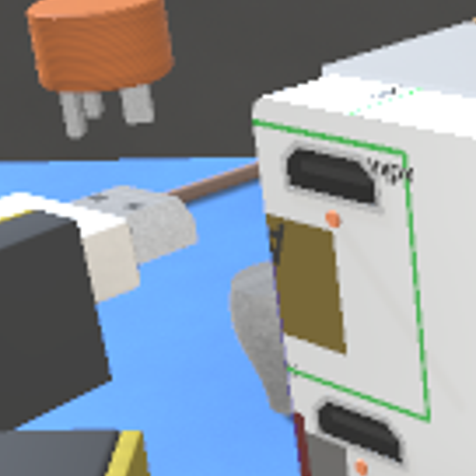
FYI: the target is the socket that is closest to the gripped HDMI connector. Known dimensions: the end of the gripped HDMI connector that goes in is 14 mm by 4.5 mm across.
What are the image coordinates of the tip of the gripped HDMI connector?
[154, 210]
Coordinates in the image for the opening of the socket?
[329, 174]
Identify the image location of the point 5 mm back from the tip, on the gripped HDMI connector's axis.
[114, 225]
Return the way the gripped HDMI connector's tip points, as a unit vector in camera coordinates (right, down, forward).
[0.66, -0.34, 0.67]
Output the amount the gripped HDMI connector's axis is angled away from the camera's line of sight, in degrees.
58.8 degrees
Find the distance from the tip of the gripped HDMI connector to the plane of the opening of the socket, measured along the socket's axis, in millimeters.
21.1 mm
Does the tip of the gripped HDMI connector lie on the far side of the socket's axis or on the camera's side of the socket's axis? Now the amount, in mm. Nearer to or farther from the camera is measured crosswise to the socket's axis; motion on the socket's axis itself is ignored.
Far side, 2.8 mm
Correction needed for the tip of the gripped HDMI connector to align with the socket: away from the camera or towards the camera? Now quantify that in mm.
Towards, 2.8 mm
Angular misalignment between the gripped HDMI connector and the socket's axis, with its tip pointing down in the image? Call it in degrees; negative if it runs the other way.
+0.2
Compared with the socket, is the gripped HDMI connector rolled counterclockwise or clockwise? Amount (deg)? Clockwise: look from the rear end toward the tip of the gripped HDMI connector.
Counterclockwise, 2.5 degrees
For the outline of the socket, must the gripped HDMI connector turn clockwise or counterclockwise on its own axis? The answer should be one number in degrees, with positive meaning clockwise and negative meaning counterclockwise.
+2.5
